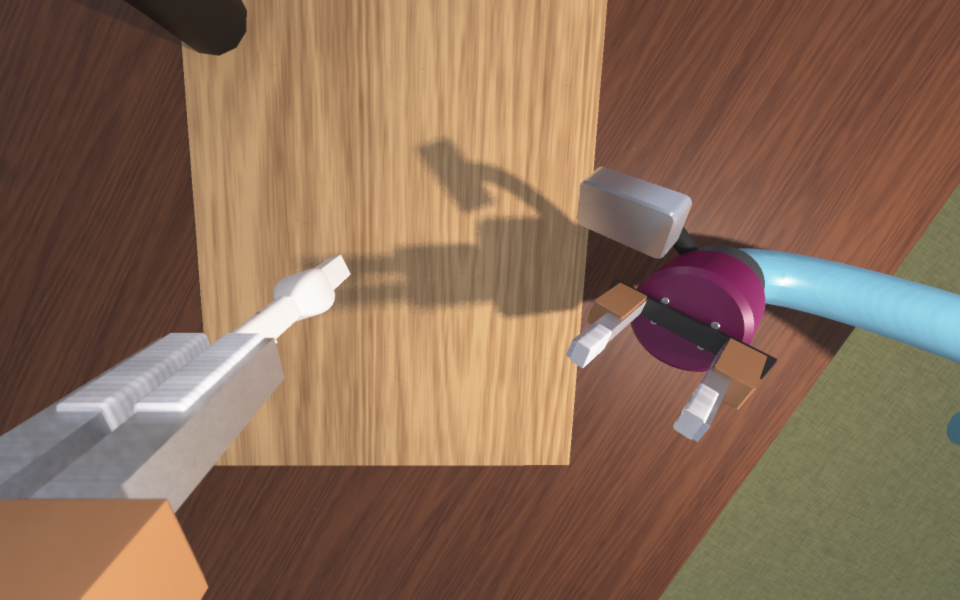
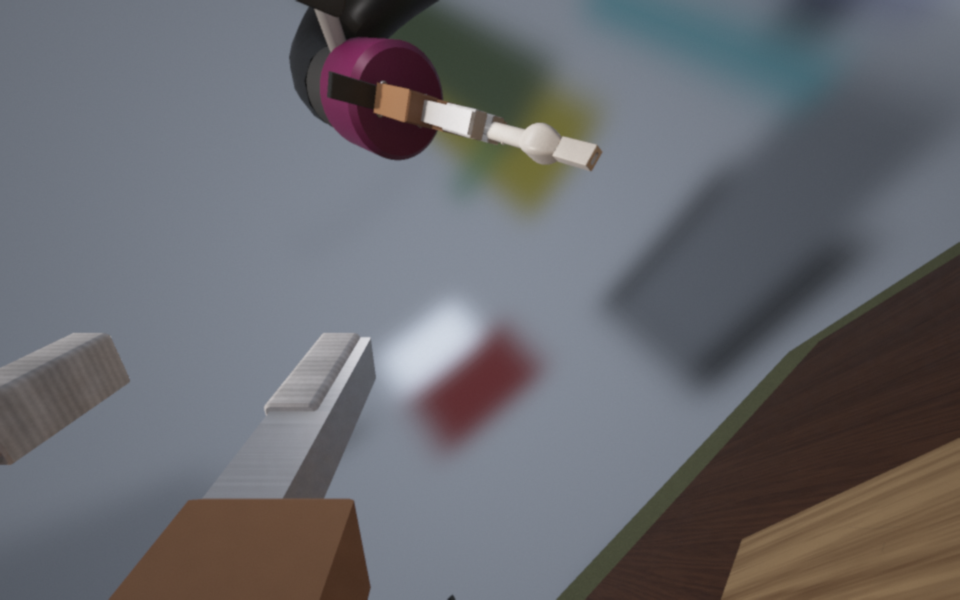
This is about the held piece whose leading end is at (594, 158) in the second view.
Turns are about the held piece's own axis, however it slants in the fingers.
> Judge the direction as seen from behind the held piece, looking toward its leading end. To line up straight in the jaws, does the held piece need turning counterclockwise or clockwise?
Clockwise
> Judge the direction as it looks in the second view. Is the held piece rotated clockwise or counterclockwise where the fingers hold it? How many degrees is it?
Clockwise, 18.7°
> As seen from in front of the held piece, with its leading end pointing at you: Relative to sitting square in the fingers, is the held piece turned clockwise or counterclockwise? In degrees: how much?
Clockwise, 18.7°
